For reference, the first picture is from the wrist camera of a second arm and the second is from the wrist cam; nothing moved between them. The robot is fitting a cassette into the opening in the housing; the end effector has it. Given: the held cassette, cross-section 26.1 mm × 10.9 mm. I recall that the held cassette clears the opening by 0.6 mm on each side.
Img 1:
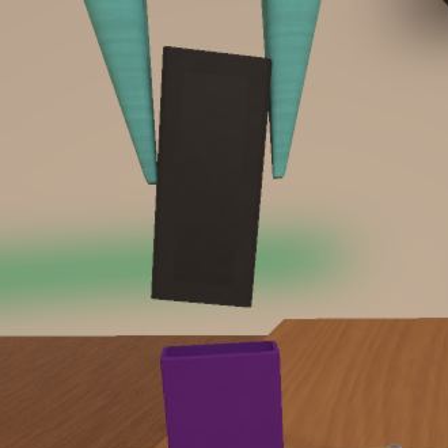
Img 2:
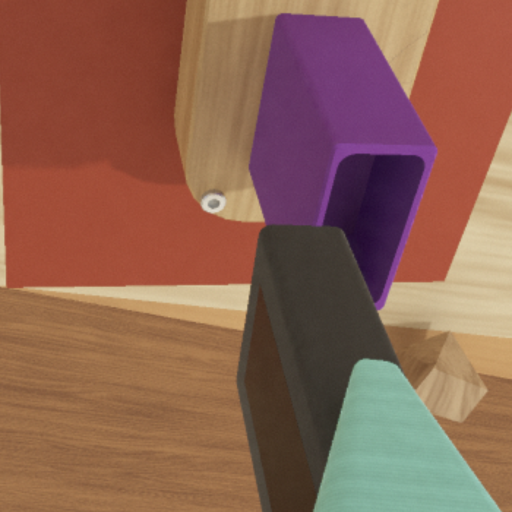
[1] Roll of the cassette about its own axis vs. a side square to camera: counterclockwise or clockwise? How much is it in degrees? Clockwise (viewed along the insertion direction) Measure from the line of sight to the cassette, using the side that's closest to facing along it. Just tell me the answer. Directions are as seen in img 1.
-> 0°

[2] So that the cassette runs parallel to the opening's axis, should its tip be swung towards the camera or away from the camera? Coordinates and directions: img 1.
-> Away

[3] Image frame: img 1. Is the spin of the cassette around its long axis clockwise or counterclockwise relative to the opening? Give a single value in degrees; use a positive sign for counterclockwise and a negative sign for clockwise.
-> 0

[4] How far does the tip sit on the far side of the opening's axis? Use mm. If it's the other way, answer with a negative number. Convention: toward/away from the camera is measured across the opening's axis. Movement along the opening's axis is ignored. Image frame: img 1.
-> +12.1

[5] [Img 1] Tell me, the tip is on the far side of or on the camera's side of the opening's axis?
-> Far side

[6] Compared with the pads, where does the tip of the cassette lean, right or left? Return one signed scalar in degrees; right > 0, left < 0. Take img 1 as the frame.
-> -8

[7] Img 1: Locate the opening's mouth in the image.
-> [219, 349]

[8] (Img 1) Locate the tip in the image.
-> [201, 301]

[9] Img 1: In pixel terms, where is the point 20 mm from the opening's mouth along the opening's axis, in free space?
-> [214, 268]

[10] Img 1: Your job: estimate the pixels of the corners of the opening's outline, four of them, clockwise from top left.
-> [167, 347], [271, 341], [274, 351], [164, 357]

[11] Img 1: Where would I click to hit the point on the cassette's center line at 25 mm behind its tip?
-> [208, 201]

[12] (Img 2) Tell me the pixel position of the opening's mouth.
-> [360, 236]

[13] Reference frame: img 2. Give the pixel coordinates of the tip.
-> [287, 311]

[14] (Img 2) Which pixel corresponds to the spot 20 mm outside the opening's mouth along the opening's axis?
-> [404, 341]

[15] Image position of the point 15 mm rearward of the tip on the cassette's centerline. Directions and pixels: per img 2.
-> [310, 387]

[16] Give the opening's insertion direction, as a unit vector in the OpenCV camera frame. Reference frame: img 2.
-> [-0.19, -0.68, 0.70]

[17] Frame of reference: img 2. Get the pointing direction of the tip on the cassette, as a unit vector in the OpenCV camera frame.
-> [-0.15, -0.57, 0.80]

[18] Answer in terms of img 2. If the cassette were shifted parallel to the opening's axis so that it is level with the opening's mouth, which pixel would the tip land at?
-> [271, 258]

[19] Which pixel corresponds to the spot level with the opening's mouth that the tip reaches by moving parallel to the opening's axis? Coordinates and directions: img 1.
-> [204, 340]
